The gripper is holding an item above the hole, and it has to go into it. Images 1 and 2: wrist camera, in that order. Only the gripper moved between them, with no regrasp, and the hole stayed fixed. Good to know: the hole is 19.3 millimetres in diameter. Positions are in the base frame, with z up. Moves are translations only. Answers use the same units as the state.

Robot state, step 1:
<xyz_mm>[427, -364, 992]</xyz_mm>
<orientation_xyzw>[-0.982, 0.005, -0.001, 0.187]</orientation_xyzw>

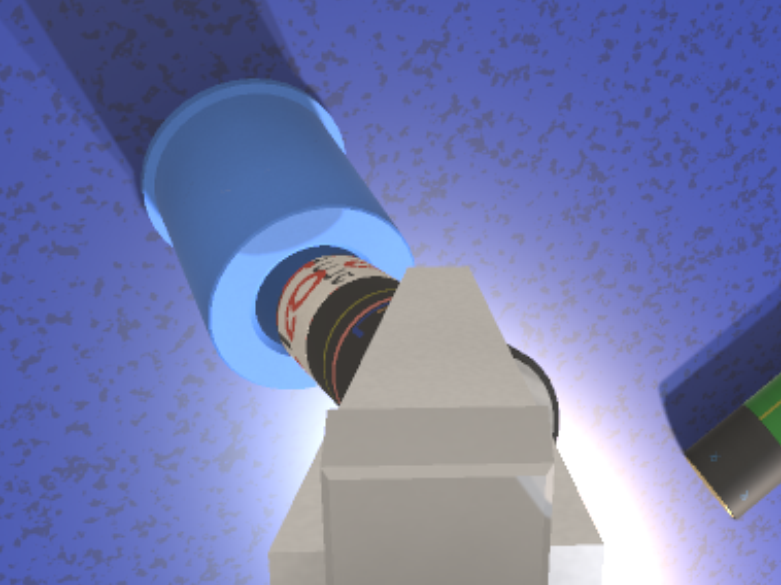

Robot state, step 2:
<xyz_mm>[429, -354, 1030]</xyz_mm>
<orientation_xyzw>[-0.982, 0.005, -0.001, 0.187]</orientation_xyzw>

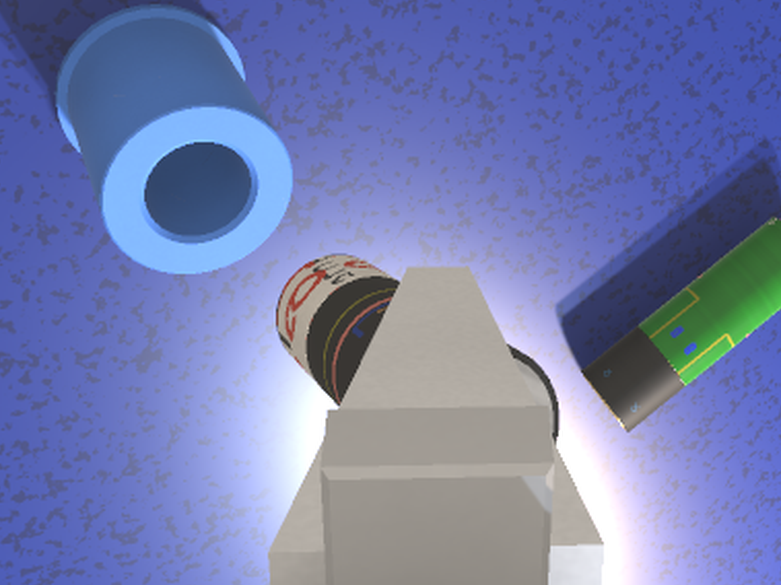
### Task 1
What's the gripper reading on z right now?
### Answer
1030 mm

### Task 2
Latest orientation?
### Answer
[-0.982, 0.005, -0.001, 0.187]

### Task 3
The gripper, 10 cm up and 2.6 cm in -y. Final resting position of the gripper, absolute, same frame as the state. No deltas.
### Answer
[429, -380, 1130]

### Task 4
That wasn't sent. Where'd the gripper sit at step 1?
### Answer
[427, -364, 992]
